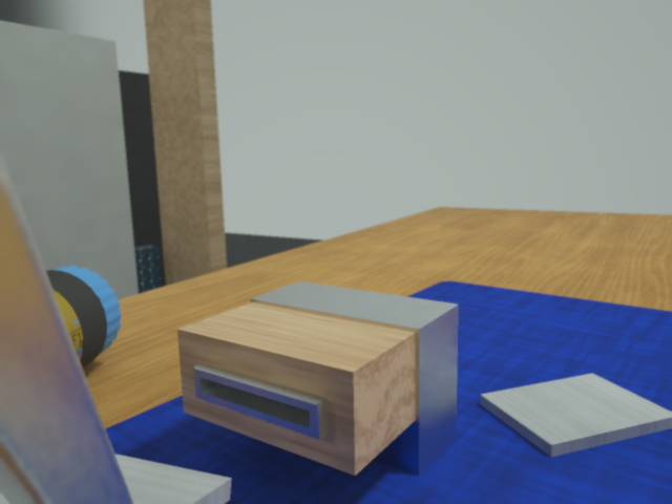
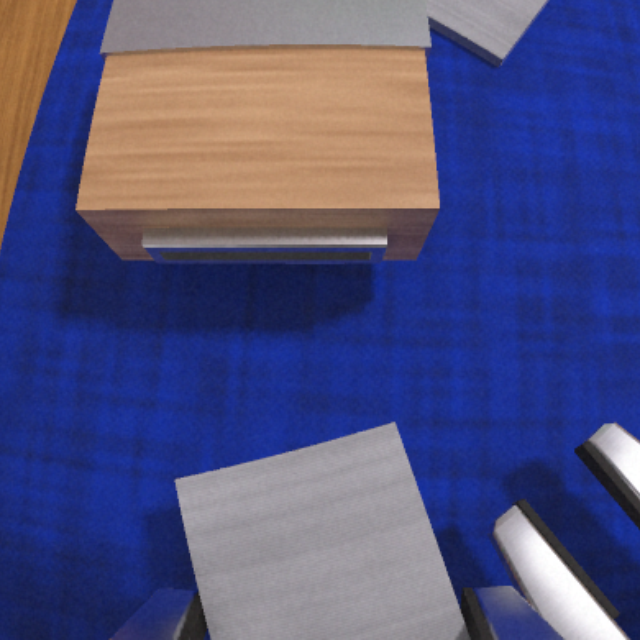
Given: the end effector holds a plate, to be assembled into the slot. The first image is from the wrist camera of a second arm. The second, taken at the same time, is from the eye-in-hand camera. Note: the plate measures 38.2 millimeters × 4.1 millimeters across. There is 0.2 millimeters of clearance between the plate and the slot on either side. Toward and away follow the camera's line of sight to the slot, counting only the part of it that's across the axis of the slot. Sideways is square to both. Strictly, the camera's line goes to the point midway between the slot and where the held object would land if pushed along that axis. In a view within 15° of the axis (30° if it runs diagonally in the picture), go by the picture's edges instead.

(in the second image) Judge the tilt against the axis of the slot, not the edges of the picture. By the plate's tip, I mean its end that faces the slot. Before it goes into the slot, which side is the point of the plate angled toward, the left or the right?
It's angled toward the left.
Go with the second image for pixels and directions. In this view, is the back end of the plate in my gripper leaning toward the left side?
No
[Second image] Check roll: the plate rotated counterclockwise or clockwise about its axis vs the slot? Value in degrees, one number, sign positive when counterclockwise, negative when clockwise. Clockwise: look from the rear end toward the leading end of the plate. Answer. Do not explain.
1.1
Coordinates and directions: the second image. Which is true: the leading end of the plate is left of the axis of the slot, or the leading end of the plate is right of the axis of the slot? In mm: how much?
Right, 4.2 mm
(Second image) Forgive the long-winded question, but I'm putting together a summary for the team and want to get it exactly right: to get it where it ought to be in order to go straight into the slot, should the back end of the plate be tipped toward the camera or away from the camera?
Away
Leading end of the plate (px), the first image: [149, 471]
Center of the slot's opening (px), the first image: [251, 400]
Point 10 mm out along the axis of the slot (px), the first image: [223, 416]
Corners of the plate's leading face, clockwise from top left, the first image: [77, 445], [231, 477], [230, 499], [75, 464]
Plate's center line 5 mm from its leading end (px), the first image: [133, 478]
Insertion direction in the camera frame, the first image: [0.57, -0.16, 0.81]
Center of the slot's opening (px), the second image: [264, 256]
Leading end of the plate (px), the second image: [285, 455]
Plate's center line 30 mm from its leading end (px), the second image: [334, 626]
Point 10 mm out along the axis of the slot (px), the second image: [263, 309]
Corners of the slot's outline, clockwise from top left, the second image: [158, 251], [372, 251], [370, 260], [164, 259]
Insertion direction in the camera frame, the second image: [-0.01, -0.94, 0.34]
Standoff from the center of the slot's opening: 35.5 mm
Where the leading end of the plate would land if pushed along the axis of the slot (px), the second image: [287, 256]
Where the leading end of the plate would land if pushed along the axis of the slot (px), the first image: [263, 404]
